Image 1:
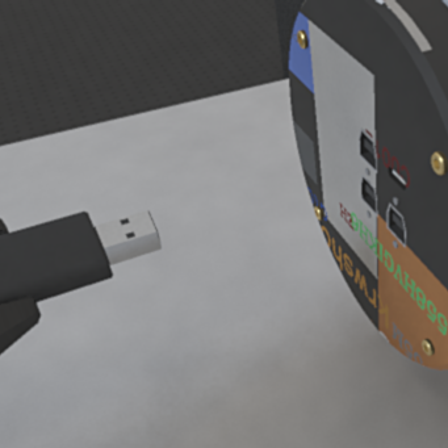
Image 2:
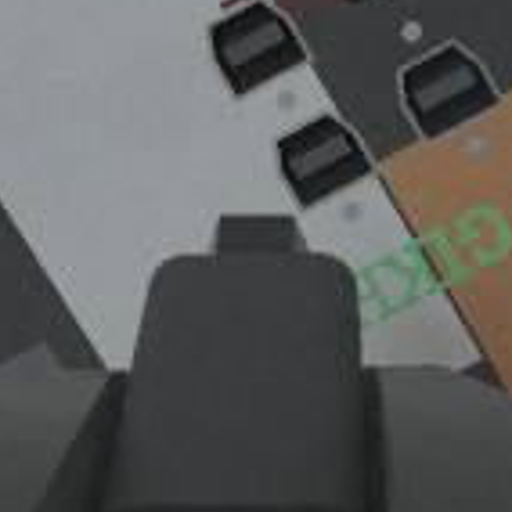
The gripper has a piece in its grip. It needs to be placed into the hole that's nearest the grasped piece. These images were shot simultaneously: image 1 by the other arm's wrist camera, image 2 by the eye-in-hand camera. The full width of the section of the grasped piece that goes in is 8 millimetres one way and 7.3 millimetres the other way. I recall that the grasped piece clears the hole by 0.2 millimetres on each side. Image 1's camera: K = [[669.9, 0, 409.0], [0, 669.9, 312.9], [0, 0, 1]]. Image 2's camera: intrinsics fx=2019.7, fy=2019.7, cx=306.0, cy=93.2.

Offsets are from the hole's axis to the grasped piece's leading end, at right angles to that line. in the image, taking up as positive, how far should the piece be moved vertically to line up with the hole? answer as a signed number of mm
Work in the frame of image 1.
+3.1 mm

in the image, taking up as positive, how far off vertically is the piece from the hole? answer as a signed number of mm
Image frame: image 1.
-3.1 mm

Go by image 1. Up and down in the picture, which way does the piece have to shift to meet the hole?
Up

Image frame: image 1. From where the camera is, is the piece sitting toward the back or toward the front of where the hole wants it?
back

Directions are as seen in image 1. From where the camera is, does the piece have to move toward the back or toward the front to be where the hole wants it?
front

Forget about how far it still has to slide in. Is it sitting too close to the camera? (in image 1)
No
